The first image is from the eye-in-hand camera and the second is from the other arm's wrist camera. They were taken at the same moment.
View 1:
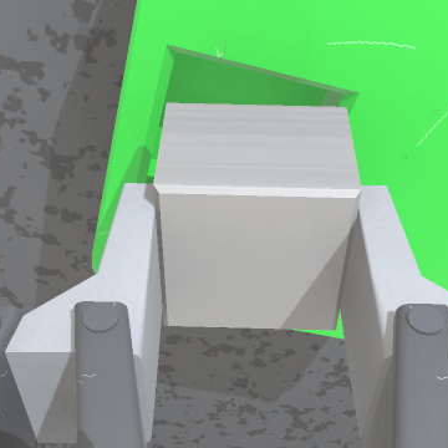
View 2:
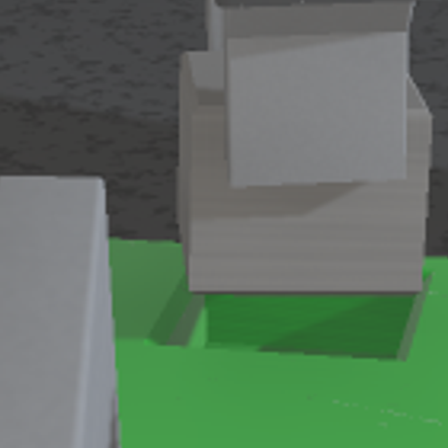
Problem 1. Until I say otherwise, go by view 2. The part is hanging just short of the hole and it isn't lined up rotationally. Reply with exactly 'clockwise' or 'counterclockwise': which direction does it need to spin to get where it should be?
clockwise
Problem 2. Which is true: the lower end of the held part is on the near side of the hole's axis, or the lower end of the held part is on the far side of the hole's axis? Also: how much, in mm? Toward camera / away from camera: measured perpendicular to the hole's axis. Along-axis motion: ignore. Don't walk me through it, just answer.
Near side, 2.8 mm
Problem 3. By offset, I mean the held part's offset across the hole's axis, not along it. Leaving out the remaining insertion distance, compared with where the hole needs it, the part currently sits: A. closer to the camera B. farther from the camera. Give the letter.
A
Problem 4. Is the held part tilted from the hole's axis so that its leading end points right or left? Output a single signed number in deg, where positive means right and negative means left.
-2
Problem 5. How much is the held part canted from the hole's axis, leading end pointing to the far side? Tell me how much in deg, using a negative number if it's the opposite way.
-1
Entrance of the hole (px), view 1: (238, 150)
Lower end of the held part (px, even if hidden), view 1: (252, 176)
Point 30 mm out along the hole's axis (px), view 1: (238, 255)
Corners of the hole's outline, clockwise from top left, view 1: (175, 57), (345, 99), (289, 225), (143, 194)
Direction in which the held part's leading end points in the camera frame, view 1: [0.03, -0.71, 0.71]
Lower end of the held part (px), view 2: (294, 260)
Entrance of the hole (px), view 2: (294, 305)
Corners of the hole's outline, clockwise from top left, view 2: (205, 261), (419, 273), (393, 354), (160, 339)
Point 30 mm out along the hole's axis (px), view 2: (296, 97)
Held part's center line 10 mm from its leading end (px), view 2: (297, 190)
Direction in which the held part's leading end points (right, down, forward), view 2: [-0.04, 0.90, 0.43]
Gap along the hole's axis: 7.8 mm
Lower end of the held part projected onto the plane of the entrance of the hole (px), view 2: (294, 312)
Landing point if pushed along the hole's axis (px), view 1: (252, 151)
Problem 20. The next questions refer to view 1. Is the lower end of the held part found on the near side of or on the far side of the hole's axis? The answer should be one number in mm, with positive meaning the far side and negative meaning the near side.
0.4
